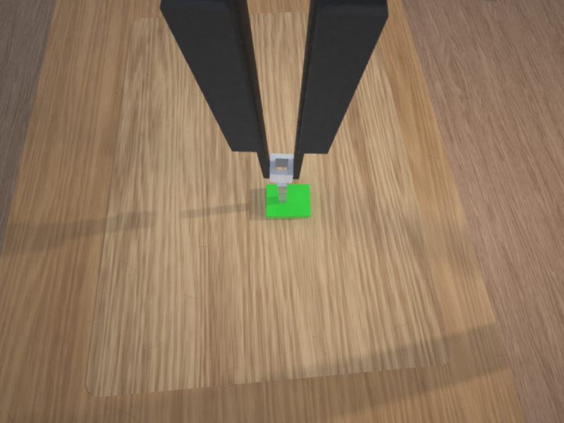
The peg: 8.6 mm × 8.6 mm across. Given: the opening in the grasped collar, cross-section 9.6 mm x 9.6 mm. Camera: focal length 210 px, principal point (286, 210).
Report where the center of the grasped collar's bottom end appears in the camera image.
(281, 172)
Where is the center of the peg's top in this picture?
(282, 182)
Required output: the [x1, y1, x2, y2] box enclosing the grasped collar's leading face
[269, 162, 291, 183]
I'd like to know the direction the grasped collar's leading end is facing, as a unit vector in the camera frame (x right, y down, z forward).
[-0.06, 0.27, 0.96]
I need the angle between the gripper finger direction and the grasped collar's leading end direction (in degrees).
5
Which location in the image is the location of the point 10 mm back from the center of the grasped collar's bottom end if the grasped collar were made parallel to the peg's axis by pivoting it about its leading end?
(280, 167)
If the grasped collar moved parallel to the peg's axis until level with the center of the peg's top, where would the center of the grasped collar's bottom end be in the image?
(281, 182)
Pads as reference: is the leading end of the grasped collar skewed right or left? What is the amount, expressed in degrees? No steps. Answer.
3° left
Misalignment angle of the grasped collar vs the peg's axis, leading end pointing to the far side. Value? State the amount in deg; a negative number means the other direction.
-2
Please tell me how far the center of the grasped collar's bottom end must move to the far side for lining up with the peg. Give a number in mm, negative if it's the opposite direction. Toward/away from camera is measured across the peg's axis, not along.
0.2
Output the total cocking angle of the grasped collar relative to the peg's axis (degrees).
3
